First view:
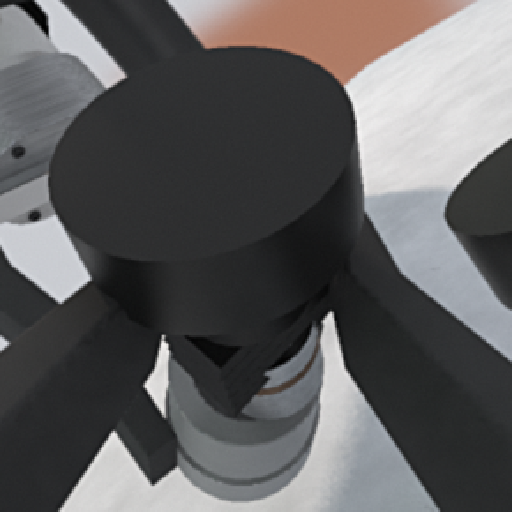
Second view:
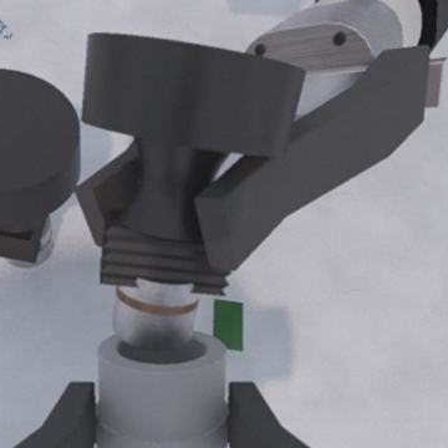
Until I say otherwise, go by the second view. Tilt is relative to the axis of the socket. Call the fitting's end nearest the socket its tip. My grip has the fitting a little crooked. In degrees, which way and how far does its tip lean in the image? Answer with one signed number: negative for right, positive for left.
9°
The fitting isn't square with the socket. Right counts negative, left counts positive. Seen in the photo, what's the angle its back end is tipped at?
-9°
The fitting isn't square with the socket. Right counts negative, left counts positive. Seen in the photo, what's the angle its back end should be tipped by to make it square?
9°
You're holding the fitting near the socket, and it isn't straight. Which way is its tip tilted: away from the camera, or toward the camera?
away
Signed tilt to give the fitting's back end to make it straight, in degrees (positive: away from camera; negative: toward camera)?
+10°
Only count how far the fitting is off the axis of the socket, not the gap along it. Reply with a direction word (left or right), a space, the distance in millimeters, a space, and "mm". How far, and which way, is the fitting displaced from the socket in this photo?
left 3.6 mm
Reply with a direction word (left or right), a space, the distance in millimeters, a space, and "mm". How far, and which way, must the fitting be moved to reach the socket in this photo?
right 3.6 mm
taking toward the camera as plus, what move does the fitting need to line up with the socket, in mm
+6.9 mm
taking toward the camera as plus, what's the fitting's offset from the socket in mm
-6.9 mm
